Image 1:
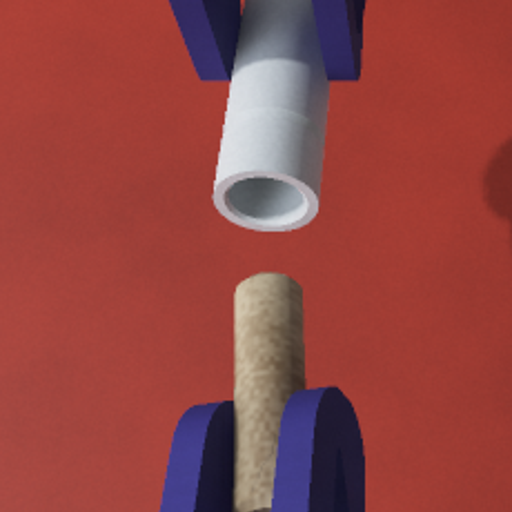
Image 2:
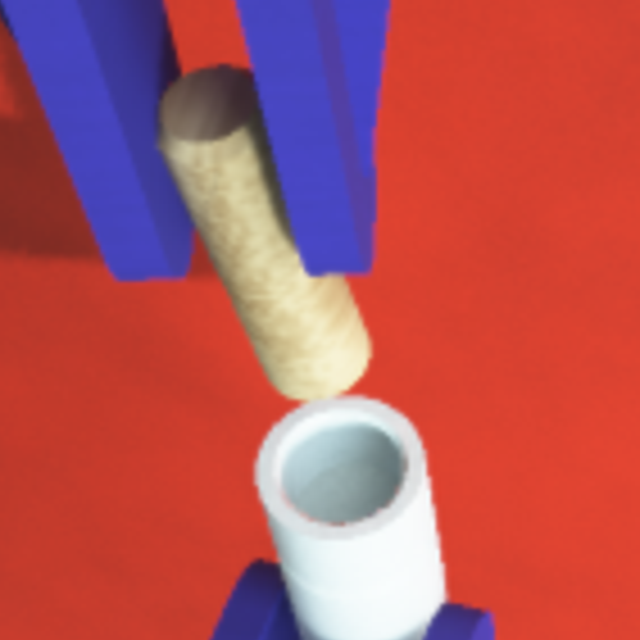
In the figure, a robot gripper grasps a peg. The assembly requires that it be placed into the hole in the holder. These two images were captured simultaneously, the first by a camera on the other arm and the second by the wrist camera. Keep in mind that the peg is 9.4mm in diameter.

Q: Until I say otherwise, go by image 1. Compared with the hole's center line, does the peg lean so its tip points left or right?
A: Left
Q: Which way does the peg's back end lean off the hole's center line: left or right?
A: Right
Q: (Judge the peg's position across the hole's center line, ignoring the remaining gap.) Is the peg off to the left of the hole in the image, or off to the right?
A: It's off to the right.
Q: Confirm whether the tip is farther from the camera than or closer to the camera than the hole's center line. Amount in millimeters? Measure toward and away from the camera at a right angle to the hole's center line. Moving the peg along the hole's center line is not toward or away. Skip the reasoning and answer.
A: Farther, 2.5 mm
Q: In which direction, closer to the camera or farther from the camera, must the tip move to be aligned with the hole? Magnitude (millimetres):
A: Closer, 2.5 mm
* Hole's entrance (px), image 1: (266, 202)
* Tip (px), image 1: (269, 286)
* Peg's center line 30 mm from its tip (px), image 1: (271, 486)
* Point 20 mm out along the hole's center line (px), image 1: (250, 322)
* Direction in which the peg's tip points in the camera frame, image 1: [-0.11, -0.80, 0.59]
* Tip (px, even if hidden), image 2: (319, 361)
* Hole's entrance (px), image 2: (340, 467)
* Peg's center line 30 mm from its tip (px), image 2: (224, 141)
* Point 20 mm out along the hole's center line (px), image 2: (313, 343)
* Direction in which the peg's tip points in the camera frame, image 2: [0.10, 0.46, 0.88]
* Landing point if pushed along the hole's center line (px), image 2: (336, 438)
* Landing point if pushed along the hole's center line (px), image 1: (277, 213)
